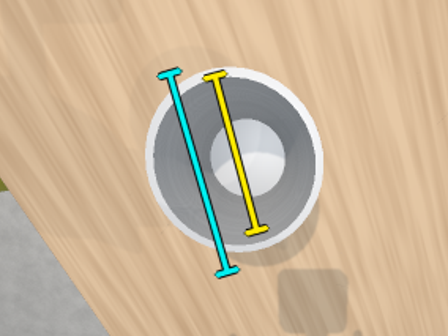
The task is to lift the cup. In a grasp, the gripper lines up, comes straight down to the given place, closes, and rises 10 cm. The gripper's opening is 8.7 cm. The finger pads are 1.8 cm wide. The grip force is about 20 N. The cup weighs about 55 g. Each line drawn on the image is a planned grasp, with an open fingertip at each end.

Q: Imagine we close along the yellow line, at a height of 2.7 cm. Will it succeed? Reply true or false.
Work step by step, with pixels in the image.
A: Open fingertips: [214, 76] and [256, 230]
Way in: clear.
The fingers overlap it by 4.6 cm from their tips.
Width at the pads: 7.7 cm
Once gripped, the pads press on it head-on.
Weight: about 55 g
Center of mass: [243, 162], 0.4 cm horizontally from the middle of where it's gripped
The pads can hold that.
Answer: true
